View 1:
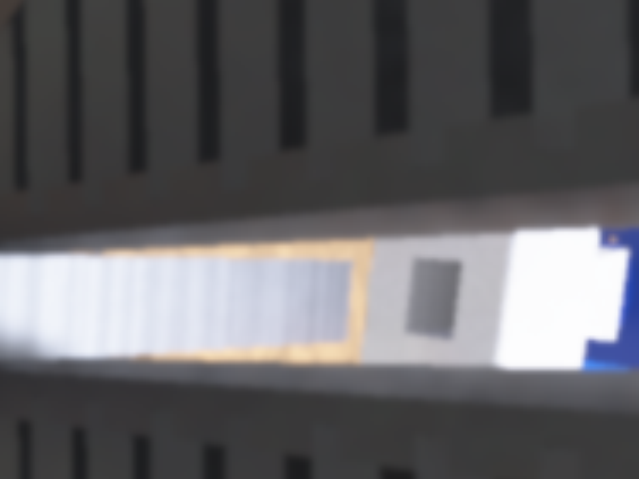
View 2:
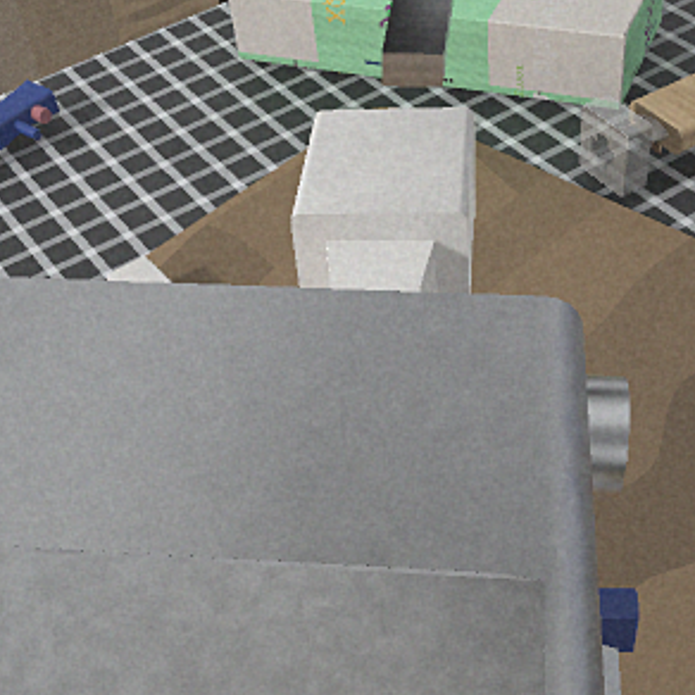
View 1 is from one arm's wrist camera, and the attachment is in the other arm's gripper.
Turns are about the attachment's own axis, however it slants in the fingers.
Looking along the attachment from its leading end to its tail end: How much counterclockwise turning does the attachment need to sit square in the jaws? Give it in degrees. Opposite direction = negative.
3

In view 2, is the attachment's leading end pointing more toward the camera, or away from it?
away
